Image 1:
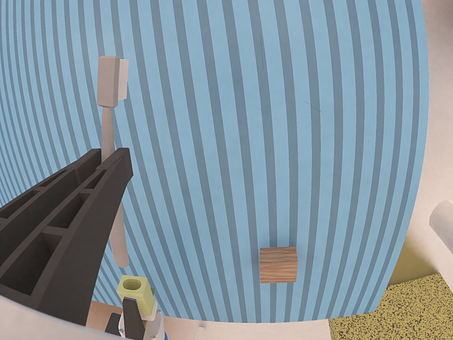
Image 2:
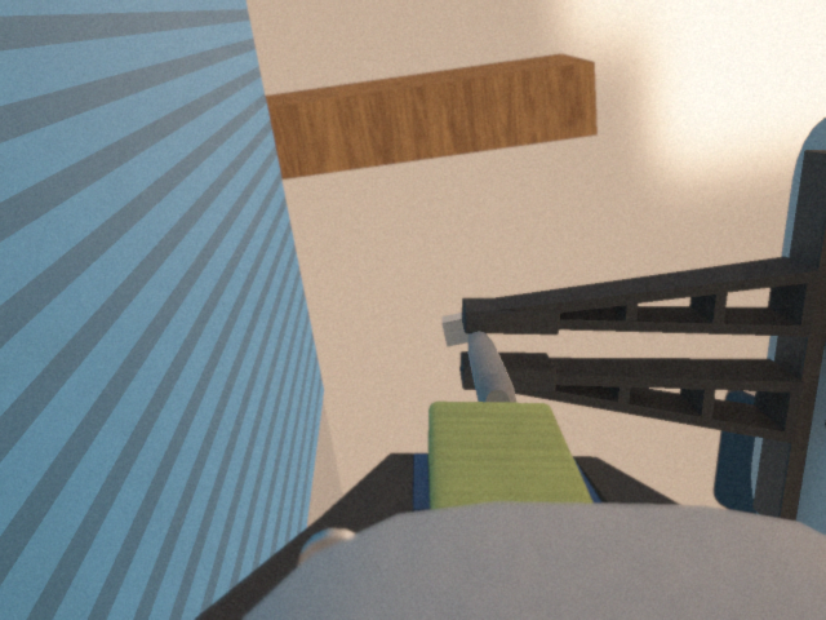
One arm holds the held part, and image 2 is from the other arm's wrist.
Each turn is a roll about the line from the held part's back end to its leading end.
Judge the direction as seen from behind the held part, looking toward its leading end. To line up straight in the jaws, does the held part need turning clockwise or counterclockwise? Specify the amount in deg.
counterclockwise, 13.7 deg
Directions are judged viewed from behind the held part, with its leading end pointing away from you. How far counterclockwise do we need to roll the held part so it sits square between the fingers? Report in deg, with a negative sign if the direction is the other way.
13.7
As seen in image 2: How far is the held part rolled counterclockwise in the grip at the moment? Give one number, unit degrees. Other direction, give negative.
13.7
